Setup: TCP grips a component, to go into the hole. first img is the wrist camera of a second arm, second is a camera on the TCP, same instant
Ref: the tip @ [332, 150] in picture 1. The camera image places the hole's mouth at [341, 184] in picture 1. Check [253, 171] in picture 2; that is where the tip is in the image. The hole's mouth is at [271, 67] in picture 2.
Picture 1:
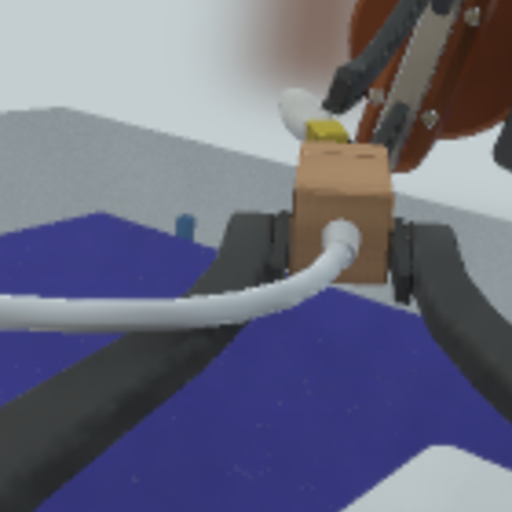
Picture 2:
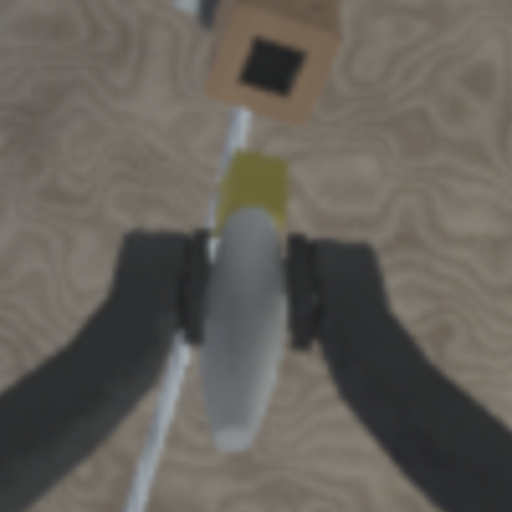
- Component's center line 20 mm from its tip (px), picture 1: [306, 116]
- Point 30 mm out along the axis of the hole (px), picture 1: [341, 136]
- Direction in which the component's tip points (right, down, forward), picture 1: [0.18, 0.40, -0.90]
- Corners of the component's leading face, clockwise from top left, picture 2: [235, 145], [290, 159], [271, 195], [218, 181]
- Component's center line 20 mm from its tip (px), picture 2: [242, 316]
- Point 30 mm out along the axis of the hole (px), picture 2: [266, 192]
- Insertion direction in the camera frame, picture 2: [0.13, -0.52, 0.84]
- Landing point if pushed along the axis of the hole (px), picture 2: [259, 76]
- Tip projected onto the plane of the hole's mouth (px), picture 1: [330, 190]
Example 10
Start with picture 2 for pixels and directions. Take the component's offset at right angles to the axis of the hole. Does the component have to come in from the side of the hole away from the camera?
Yes
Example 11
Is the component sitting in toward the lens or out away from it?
out
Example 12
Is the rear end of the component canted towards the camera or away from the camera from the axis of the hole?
Away
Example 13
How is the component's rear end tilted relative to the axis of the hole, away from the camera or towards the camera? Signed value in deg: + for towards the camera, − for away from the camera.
-16
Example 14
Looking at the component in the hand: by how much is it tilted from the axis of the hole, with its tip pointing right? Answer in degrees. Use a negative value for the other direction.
1
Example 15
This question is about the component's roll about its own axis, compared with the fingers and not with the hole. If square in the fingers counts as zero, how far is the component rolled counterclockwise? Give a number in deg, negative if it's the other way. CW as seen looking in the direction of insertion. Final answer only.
-15
